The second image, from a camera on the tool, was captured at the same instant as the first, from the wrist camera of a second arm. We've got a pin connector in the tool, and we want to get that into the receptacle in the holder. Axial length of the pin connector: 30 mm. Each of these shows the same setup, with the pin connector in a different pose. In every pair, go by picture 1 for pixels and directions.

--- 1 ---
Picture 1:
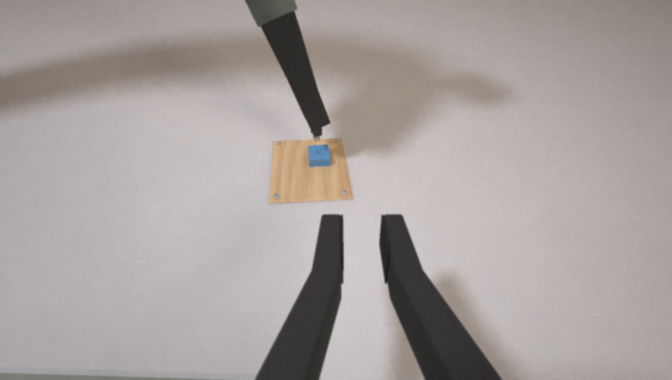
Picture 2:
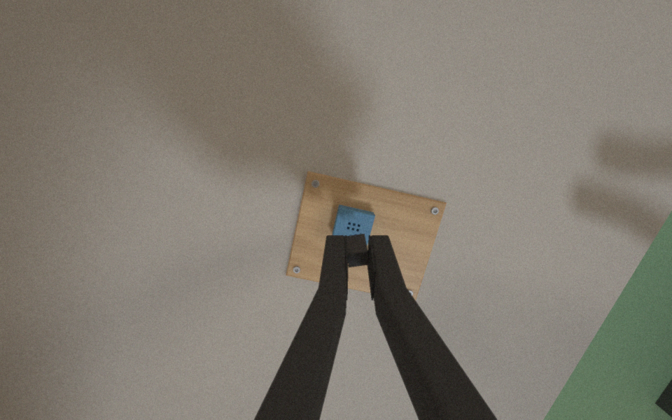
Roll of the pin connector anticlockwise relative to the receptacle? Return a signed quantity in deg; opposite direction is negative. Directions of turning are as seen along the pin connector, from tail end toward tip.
21.9
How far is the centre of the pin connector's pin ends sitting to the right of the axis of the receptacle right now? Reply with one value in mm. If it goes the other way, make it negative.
-2
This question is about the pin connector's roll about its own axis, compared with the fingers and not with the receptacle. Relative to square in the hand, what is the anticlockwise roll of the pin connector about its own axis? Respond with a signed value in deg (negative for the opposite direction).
8.8

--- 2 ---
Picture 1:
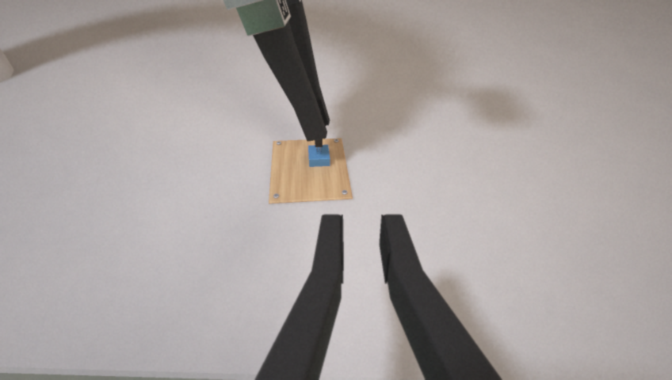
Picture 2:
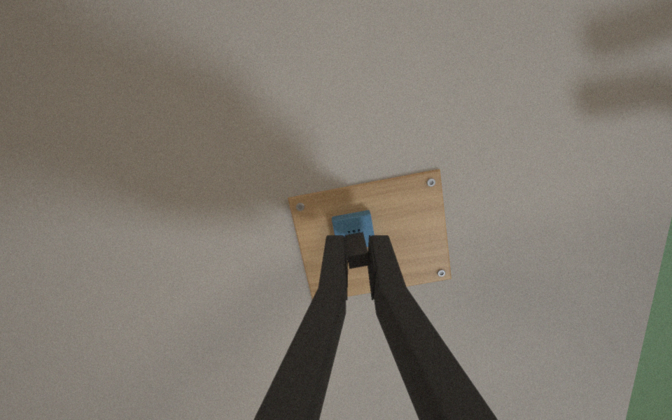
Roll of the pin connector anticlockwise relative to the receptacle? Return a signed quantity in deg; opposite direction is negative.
0.0
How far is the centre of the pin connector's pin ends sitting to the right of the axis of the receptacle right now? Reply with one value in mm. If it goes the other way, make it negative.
0
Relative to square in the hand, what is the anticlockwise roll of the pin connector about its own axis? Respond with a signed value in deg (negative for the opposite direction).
10.9

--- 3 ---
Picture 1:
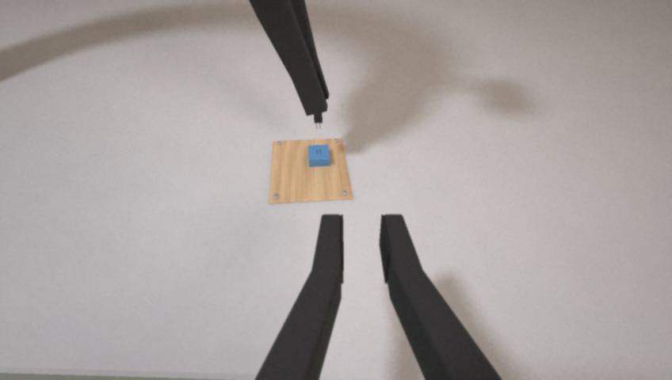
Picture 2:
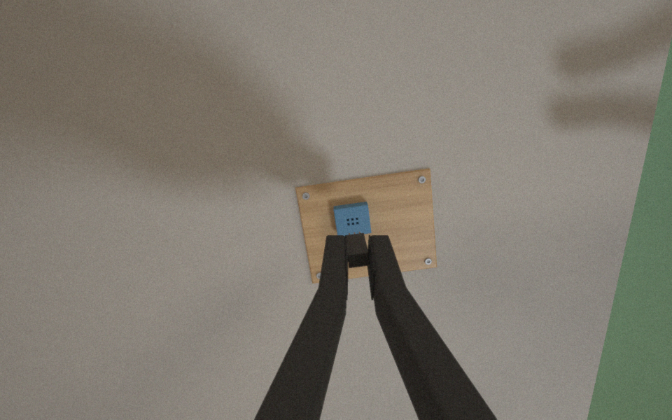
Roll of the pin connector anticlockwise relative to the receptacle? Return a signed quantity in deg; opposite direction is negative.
0.0
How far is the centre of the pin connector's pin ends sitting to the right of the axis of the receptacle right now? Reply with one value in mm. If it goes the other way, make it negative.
0
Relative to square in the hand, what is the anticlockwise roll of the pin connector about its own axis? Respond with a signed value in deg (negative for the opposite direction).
8.2

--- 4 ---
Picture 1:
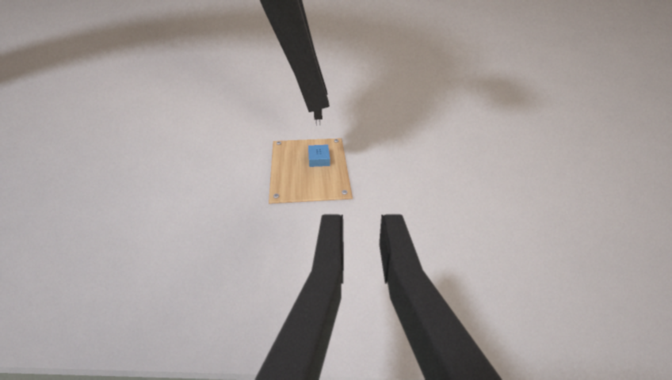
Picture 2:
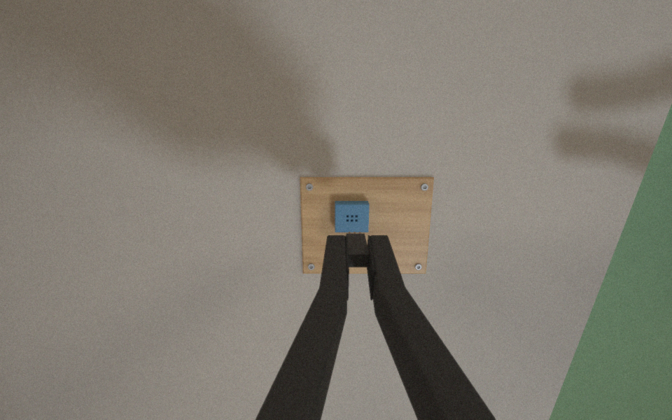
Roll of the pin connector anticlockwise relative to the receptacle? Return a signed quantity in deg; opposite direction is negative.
0.0
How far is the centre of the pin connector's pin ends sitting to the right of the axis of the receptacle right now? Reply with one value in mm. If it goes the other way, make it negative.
0
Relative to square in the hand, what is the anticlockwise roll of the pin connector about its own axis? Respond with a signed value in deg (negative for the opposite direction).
0.0

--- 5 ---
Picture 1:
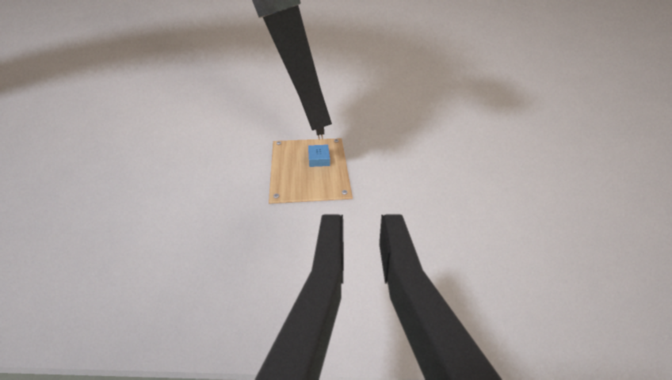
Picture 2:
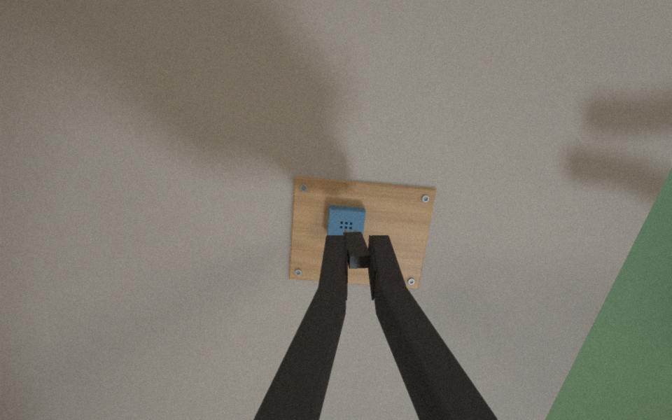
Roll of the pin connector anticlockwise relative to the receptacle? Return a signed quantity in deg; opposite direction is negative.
5.1
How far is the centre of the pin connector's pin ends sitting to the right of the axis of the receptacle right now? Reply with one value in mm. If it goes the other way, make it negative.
2
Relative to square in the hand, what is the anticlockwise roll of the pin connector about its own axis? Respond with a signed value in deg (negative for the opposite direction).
-0.2

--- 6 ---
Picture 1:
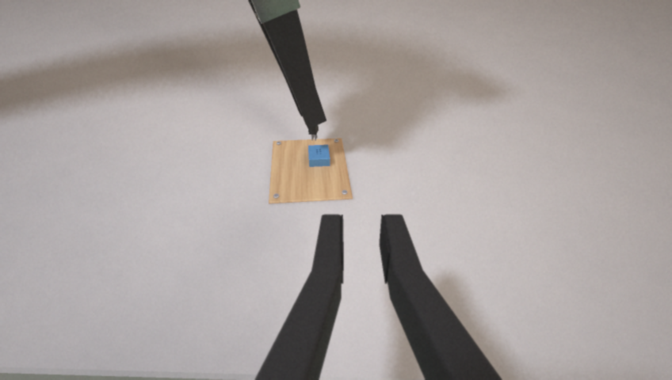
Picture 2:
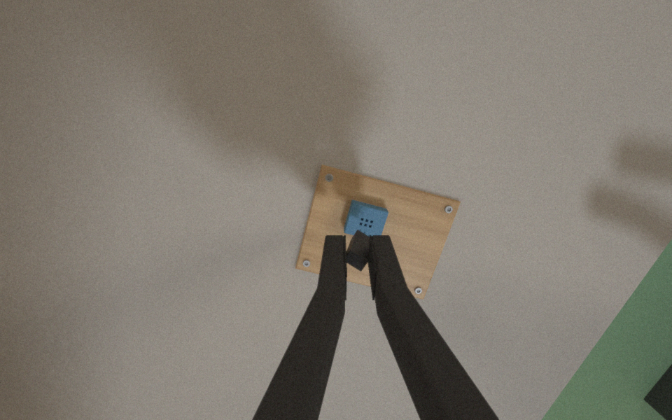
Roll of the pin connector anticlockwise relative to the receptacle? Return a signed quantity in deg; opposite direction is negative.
-15.3
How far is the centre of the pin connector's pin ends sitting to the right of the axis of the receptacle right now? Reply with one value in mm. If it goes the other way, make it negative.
-3
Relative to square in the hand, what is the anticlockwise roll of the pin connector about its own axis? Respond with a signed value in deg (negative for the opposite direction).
-30.1
